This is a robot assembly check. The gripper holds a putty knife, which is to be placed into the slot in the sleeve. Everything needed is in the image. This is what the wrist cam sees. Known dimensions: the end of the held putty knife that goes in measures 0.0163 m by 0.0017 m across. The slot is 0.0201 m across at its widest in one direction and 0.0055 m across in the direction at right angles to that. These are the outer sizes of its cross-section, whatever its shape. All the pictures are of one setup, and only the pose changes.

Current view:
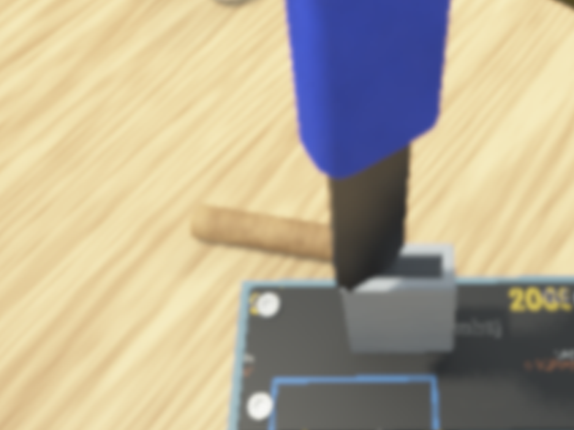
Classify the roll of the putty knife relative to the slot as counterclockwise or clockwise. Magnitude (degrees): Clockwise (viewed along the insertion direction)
Counterclockwise, 31 degrees

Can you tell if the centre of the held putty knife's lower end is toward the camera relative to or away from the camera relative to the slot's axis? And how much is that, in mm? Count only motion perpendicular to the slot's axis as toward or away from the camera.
Toward, 6 mm

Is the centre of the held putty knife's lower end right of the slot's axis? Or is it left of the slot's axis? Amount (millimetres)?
Left, 6 mm
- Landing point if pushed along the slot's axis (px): (371, 293)
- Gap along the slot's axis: 8 mm

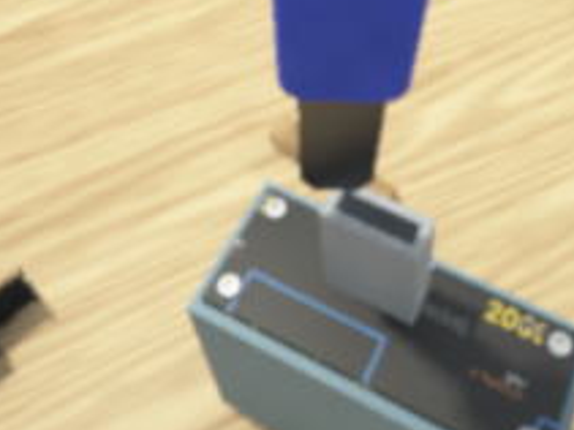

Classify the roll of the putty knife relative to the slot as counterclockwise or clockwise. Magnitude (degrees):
Counterclockwise, 26 degrees

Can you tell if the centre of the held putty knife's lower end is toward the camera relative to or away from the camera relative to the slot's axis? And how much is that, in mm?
Away, 2 mm

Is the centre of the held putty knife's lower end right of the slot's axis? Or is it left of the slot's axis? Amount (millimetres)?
Left, 9 mm
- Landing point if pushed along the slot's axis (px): (336, 207)
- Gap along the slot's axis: 9 mm
